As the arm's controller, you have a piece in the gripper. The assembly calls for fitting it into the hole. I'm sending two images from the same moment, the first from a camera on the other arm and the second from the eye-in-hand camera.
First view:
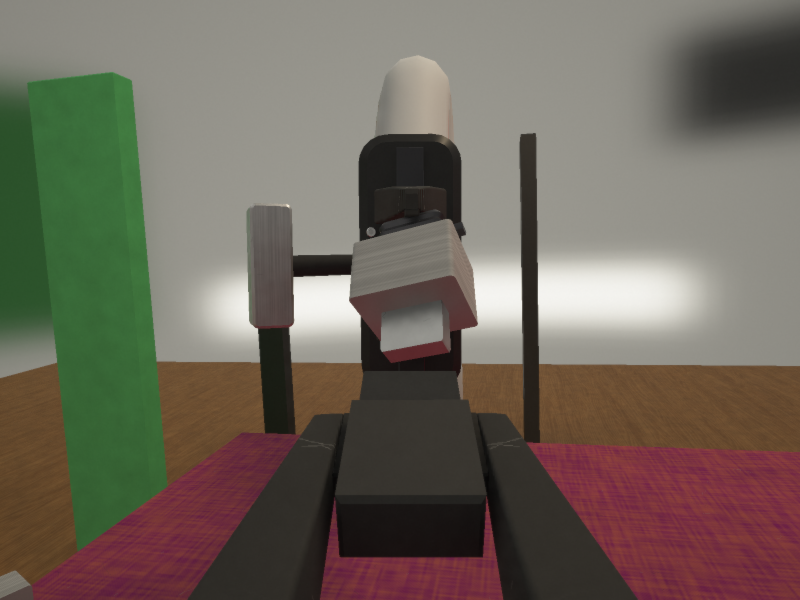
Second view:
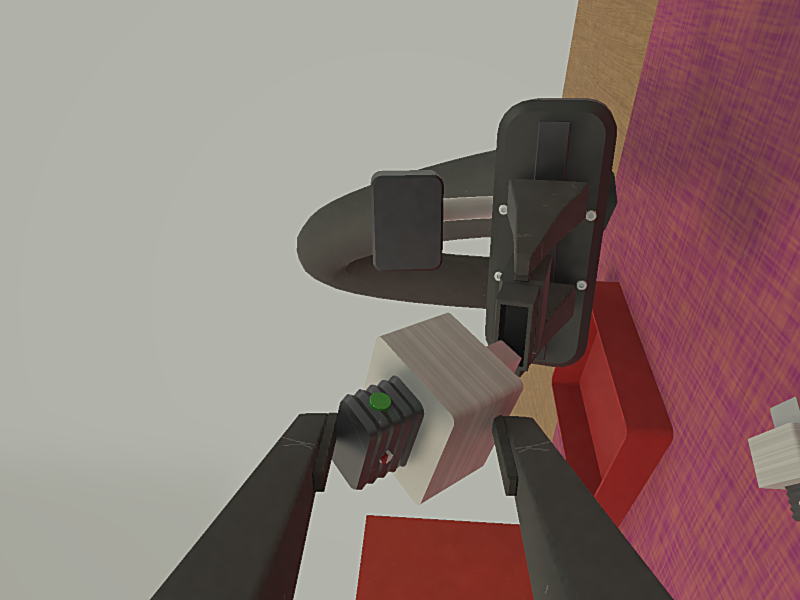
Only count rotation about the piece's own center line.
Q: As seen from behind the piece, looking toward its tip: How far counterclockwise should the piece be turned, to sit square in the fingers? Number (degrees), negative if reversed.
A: +20

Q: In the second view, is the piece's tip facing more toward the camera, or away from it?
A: Away
